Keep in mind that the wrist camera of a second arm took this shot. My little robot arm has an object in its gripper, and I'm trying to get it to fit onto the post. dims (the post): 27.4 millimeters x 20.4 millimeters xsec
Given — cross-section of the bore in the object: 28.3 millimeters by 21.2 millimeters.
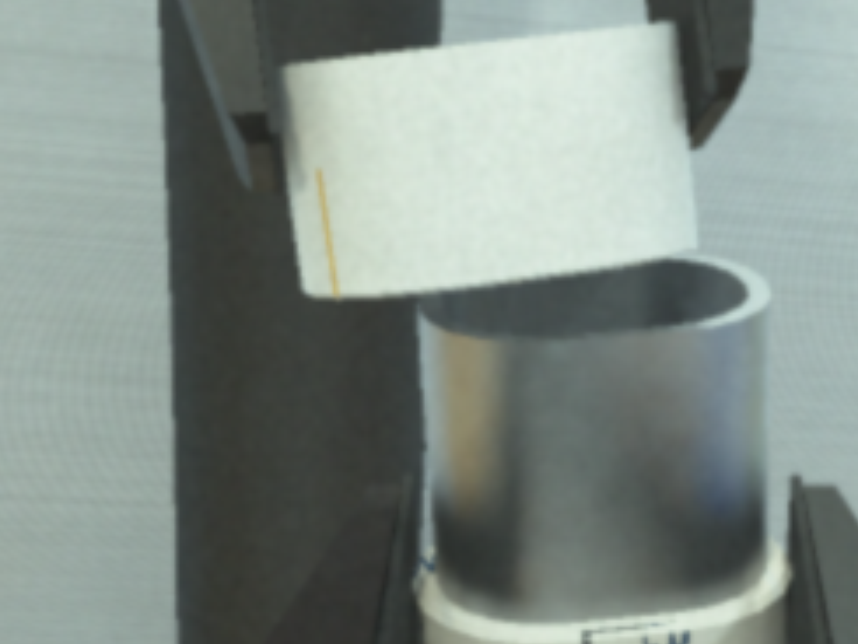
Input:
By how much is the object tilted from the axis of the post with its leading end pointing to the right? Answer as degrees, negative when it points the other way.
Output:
5

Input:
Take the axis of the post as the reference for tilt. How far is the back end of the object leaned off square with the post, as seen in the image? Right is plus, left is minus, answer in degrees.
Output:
-5°

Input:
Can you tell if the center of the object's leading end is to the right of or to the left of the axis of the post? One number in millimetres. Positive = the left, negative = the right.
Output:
7.1

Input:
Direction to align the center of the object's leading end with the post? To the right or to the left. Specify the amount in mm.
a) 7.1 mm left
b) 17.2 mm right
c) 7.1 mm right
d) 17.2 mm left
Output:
c

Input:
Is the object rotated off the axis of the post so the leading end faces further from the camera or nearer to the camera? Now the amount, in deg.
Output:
Nearer, 11°

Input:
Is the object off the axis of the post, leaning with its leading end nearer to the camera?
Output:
Yes

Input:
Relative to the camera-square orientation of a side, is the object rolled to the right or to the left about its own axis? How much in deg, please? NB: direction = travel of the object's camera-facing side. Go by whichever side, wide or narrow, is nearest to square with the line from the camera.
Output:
Right, 6°

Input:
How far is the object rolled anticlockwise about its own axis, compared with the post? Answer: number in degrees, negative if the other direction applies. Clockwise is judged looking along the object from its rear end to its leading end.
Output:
1

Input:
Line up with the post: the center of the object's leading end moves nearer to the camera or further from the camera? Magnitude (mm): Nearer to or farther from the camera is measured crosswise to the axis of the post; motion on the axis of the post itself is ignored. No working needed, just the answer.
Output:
Further, 0.9 mm

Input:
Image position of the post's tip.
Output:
[593, 294]

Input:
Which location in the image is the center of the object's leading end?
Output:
[501, 267]

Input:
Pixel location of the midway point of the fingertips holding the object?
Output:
[487, 147]

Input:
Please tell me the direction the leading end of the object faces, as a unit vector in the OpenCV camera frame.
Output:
[0.11, 0.96, 0.24]

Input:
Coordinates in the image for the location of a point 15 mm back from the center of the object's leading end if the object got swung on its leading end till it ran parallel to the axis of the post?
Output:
[491, 71]

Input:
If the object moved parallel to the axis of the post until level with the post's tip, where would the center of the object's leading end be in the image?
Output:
[502, 301]
